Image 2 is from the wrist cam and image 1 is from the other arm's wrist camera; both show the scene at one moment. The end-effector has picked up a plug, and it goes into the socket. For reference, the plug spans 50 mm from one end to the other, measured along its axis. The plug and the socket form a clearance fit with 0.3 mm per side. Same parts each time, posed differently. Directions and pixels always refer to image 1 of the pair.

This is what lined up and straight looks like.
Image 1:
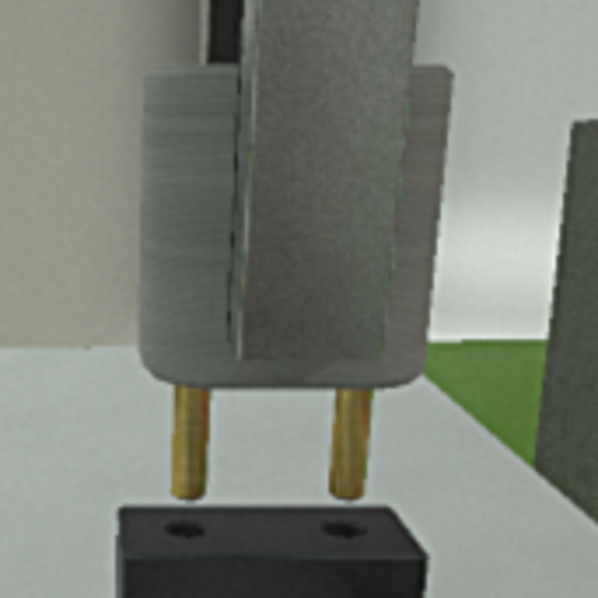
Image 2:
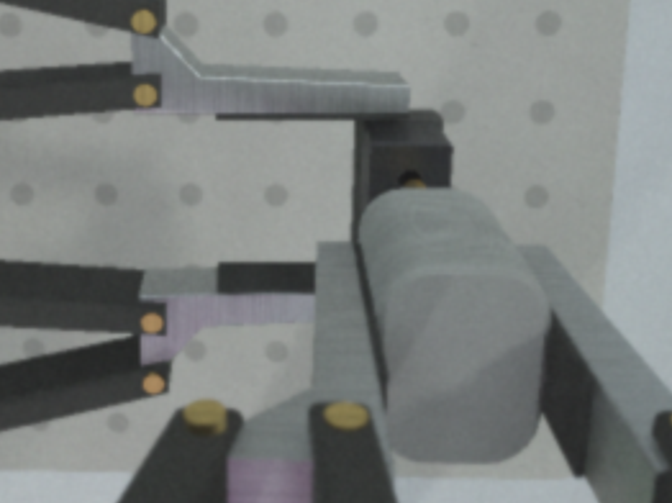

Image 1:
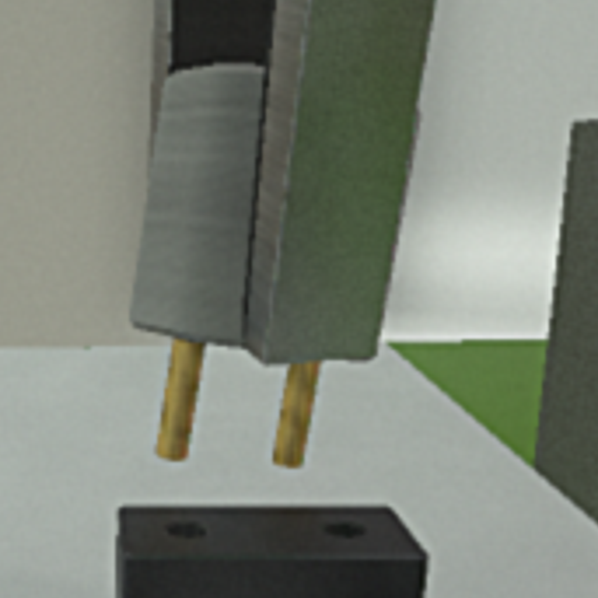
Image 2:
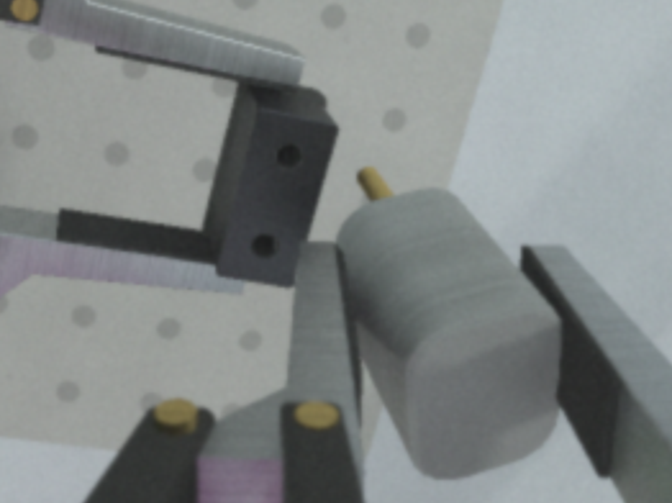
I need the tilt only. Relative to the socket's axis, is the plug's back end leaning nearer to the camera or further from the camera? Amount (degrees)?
9.8° further

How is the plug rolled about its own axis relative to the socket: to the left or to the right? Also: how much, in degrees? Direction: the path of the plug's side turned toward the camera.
24.4° right

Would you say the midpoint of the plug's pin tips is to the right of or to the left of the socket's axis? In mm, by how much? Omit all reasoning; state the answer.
5 mm left

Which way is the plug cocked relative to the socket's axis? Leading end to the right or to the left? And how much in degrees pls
6.5° left
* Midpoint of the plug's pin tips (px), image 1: (230, 462)

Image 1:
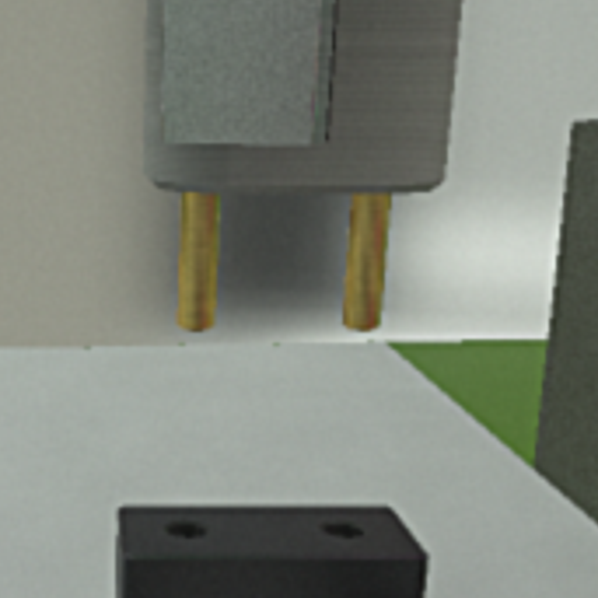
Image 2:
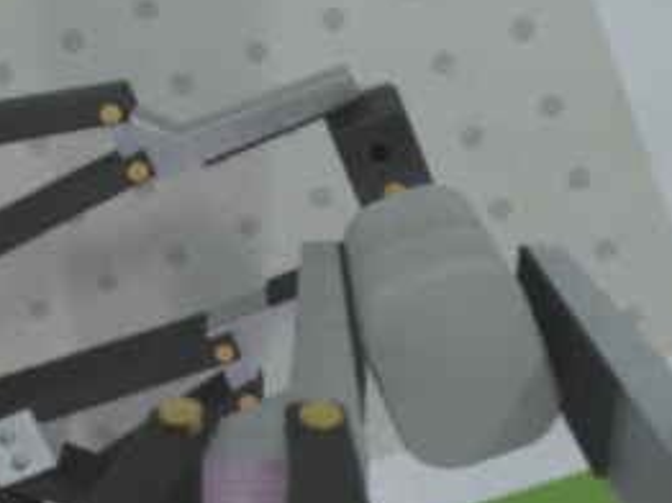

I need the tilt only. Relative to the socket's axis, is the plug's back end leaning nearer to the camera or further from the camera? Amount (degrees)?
0.0°

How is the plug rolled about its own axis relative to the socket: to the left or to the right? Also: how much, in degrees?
0.0°

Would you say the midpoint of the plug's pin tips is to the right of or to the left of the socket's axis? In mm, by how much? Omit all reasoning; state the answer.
0 mm

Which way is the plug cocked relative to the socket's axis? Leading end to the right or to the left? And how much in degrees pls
0.0°
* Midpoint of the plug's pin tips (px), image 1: (278, 328)
